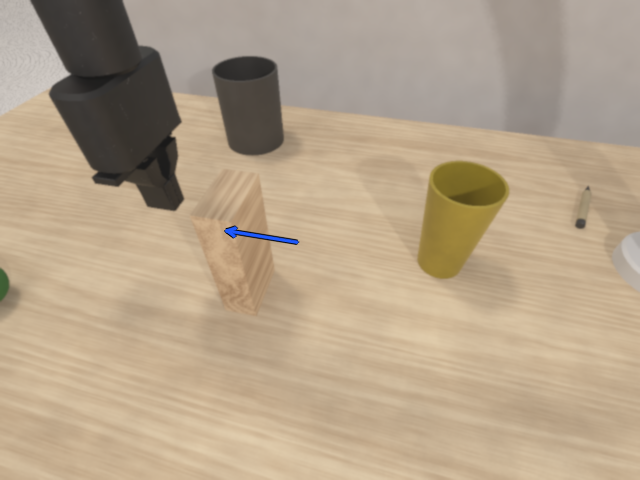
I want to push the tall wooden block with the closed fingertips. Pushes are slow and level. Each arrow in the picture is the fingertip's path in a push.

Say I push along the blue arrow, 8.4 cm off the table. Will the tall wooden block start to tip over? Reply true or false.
true
